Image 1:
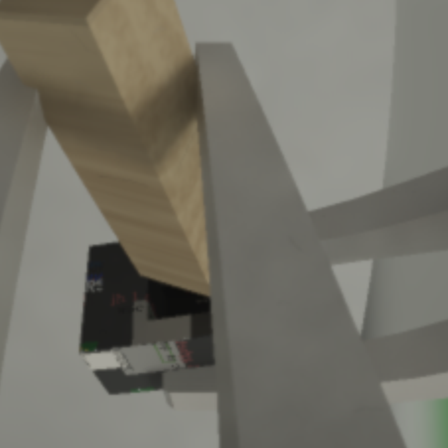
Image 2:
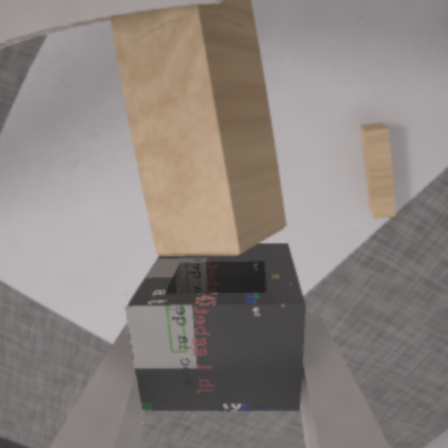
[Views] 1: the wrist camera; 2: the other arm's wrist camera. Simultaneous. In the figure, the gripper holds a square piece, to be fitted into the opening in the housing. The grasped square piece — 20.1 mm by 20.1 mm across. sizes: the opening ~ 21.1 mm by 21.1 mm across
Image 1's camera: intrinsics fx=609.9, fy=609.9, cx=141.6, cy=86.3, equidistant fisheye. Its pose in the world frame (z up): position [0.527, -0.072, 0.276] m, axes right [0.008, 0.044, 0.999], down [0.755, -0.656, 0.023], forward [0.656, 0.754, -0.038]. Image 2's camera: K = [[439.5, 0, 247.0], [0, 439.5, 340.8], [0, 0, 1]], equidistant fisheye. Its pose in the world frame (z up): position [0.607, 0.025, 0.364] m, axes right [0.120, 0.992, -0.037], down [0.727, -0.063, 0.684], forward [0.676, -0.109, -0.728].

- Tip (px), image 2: (223, 241)
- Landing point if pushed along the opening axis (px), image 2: (225, 281)
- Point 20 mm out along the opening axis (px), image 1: (169, 231)
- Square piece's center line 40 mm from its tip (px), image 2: (190, 53)
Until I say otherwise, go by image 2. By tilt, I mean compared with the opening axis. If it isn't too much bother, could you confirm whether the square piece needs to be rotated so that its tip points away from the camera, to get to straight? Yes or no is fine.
Yes
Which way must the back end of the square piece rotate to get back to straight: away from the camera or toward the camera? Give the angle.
Toward the camera, 2°
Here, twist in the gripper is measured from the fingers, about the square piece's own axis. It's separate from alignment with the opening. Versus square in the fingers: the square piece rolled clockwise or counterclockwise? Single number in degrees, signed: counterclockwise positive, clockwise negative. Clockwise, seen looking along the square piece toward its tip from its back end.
-27
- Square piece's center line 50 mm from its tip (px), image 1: (132, 117)
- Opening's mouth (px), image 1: (187, 280)
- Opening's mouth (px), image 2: (218, 275)
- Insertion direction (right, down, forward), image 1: [0.26, 0.79, 0.55]
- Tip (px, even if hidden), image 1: (194, 252)
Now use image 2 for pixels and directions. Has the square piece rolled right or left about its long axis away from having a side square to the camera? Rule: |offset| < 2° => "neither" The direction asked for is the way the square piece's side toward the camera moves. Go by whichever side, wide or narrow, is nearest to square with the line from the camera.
Left
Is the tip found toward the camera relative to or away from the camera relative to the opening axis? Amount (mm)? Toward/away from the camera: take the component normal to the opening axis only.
Toward, 4 mm
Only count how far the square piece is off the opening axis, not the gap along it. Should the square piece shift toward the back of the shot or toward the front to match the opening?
Toward the back
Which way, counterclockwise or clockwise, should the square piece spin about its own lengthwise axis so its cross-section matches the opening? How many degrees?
Counterclockwise, 29°
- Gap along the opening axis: 9 mm
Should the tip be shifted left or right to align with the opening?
Left
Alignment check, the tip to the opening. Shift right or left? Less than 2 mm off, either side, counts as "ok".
ok
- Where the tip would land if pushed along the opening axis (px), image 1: (201, 273)
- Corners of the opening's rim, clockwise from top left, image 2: (179, 262), (264, 261), (267, 292), (164, 294)
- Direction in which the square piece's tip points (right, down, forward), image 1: [0.29, 0.70, 0.66]
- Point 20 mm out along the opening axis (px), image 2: (215, 187)
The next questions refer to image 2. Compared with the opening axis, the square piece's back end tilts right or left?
Left
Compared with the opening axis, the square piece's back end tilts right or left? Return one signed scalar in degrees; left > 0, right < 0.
8
